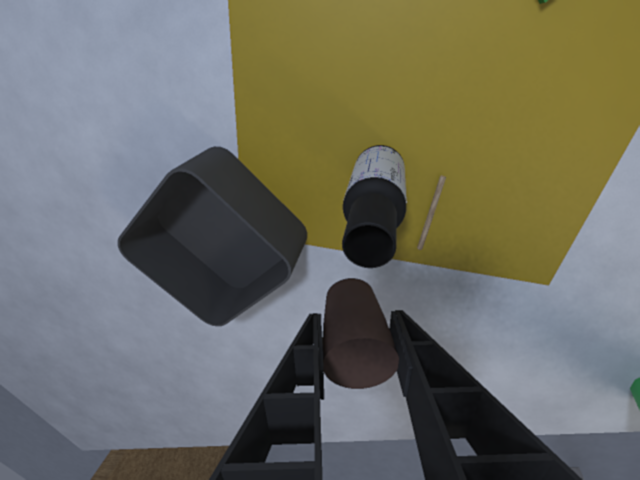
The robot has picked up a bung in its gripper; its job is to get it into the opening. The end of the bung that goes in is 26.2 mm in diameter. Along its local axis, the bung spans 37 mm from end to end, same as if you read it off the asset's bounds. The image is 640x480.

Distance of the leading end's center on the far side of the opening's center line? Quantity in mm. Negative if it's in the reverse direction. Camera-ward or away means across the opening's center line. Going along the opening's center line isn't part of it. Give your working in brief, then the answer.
Leading end at (349, 296), opening at (368, 246)
Gap along the axis ≈ 35.4 mm
Pushed straight in, it lands at (357, 254)
Its miss has a component of 9.4 px to the far side
Scale that way ≈ 1.54 px/mm
Offset = 9.4 / 1.54 = 6.1 mm
Answer: 6.1
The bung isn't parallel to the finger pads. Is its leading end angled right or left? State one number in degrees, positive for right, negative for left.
0
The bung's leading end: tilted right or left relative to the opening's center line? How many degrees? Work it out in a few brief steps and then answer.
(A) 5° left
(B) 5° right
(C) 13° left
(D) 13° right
Leading end at (349, 296)
30 mm back along its center line: (358, 349)
If it were straight, that would be at (340, 348)
The difference has a component of 17.7 px right
At about 2.65 px/mm, that's 17.7 / 2.65 = 6.7 mm
Its back end leans asin(6.7 / 30) = 13° that way, so its leading end points left
Answer: C
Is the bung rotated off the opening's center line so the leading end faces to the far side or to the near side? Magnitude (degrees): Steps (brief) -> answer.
Leading end at (349, 296)
30 mm back along its center line: (358, 349)
If it were straight, that would be at (340, 348)
The difference has a component of 1.2 px to the near side
At about 1.77 px/mm, that's 1.2 / 1.77 = 0.7 mm
Its back end leans asin(0.7 / 30) = 1° that way, so its leading end points to the far side
Answer: Far side, 1°
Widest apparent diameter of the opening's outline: 50 px
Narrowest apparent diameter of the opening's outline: 41 px
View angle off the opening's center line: 32°
